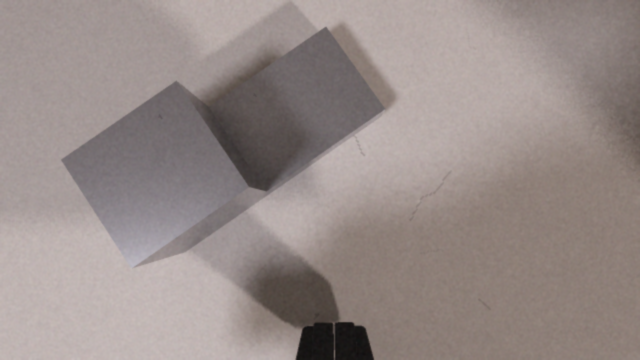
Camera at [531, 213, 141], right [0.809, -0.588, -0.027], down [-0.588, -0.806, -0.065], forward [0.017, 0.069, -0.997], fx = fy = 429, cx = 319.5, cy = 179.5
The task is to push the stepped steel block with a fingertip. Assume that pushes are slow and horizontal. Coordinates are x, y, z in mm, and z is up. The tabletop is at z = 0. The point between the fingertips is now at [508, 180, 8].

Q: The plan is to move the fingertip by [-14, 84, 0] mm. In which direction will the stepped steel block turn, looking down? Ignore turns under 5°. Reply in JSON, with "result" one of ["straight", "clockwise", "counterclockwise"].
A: {"result": "clockwise"}
